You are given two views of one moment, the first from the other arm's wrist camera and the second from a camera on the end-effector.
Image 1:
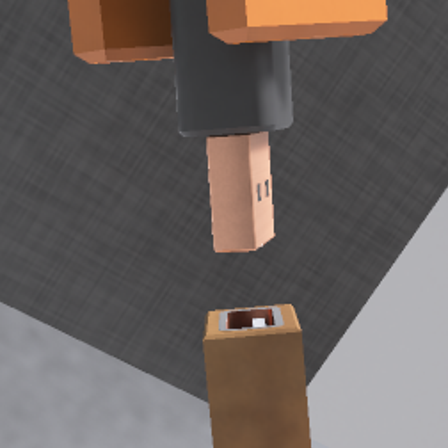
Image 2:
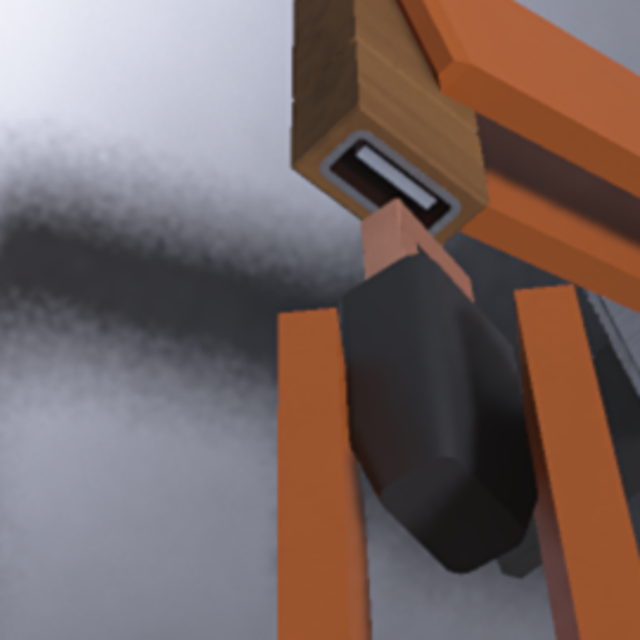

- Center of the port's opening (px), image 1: (250, 318)
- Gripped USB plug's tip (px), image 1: (245, 245)
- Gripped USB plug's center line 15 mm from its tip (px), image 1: (236, 103)
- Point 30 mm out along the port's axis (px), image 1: (225, 41)
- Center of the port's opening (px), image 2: (390, 187)
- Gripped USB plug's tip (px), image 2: (415, 250)
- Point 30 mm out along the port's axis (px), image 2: (406, 385)
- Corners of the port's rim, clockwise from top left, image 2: (326, 168), (361, 135), (454, 207), (419, 238)
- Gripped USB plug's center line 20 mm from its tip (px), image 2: (434, 384)
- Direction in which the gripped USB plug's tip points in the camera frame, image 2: [0.02, -0.48, 0.88]
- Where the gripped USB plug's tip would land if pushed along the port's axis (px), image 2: (410, 201)
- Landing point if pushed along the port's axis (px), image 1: (252, 322)
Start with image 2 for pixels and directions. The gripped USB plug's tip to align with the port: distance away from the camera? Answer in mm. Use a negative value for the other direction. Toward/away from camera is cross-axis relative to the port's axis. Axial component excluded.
-1.8
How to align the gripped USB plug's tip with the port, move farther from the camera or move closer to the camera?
Closer
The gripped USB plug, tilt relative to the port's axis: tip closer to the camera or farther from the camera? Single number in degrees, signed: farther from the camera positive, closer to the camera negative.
+0.6
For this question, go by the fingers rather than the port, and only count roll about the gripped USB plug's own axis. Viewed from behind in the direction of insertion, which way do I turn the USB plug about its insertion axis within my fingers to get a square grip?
Clockwise
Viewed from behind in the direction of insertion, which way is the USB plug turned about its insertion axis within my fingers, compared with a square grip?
Anticlockwise
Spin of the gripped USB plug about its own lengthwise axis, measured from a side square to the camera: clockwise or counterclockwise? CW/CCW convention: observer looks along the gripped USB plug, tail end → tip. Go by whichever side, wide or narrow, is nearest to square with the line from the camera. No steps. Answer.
Counterclockwise
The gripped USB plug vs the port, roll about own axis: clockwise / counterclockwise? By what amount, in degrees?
10.8° clockwise
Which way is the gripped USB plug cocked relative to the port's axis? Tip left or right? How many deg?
1.5° left
